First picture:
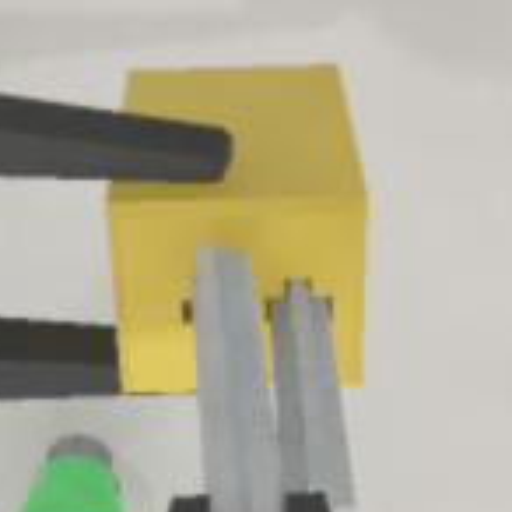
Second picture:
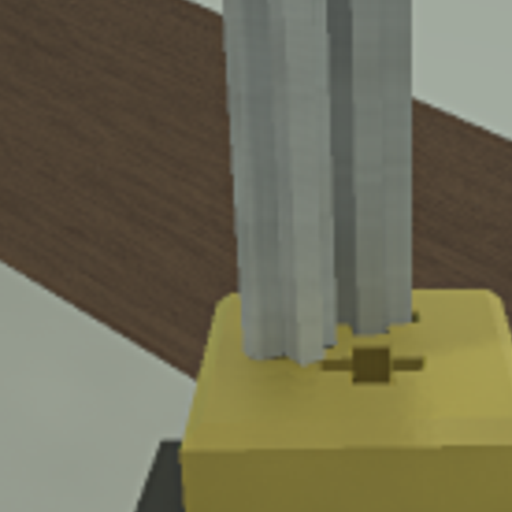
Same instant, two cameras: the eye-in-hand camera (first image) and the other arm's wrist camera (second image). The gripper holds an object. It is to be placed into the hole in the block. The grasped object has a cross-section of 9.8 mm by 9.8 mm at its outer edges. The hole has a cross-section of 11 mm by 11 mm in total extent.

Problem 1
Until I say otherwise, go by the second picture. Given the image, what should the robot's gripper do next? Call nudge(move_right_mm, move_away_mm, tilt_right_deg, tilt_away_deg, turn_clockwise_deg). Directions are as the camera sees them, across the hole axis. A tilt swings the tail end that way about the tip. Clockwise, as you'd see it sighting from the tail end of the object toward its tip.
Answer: nudge(8.7, -1.4, 0, -3, 29)

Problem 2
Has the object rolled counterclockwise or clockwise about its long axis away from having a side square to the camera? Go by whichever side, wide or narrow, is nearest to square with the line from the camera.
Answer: Counterclockwise
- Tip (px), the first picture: (219, 266)
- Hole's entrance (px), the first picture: (214, 312)
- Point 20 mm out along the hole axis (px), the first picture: (214, 372)
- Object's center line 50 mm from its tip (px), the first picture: (237, 430)
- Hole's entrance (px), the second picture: (372, 362)
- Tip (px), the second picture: (290, 352)
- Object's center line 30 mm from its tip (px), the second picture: (277, 62)
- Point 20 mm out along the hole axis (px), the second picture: (369, 176)
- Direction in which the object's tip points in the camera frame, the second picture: [0.02, 0.91, 0.42]
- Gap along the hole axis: 1 mm
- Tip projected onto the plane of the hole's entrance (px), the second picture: (291, 359)
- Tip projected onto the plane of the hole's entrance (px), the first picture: (219, 263)
